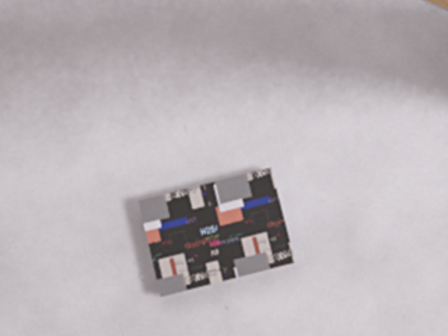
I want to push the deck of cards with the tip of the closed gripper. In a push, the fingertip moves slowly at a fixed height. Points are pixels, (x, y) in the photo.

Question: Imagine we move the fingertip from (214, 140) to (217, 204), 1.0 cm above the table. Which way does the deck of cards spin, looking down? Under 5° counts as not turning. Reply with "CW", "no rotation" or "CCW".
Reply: no rotation
